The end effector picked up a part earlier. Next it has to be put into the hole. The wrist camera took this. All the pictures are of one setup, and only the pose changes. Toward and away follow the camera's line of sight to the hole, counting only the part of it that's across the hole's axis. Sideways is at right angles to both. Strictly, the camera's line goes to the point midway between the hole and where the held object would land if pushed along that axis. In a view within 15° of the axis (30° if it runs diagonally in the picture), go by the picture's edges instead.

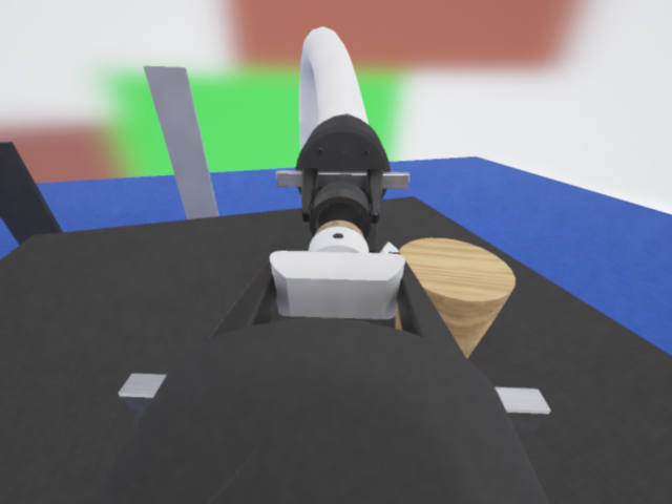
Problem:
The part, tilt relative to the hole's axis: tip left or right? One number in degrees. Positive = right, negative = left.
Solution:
0

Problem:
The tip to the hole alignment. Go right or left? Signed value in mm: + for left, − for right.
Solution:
0.0

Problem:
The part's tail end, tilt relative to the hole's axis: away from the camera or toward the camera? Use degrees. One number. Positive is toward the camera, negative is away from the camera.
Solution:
0
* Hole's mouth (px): (340, 225)
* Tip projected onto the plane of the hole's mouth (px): (340, 225)
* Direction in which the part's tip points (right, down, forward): [0.04, -0.55, 0.83]

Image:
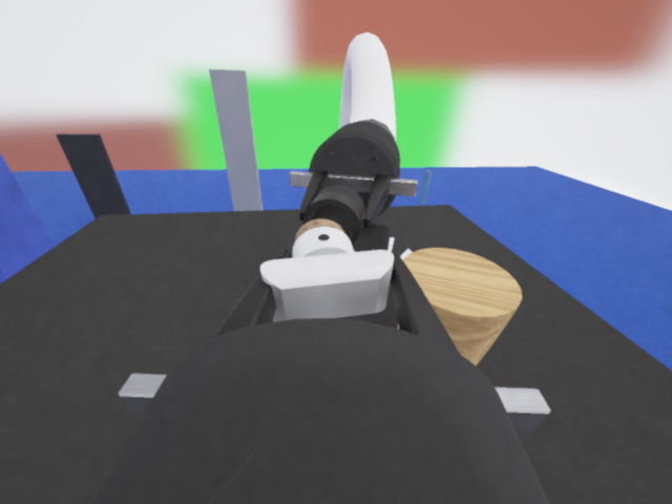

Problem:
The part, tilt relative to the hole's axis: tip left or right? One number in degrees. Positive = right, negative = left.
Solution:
-21

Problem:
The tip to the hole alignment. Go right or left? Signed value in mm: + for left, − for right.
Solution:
-2.3
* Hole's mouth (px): (331, 226)
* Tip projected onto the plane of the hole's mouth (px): (330, 218)
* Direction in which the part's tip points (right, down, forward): [-0.16, -0.61, 0.78]
